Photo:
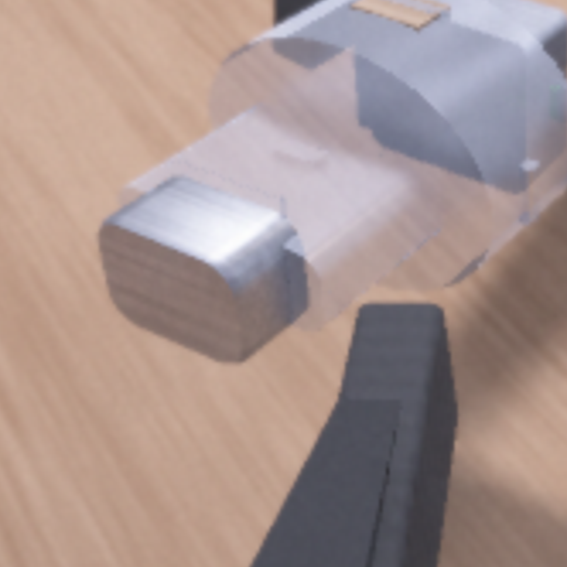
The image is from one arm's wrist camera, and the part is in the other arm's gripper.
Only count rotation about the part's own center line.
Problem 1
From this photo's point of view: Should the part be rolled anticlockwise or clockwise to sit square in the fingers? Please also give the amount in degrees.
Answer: 8° clockwise
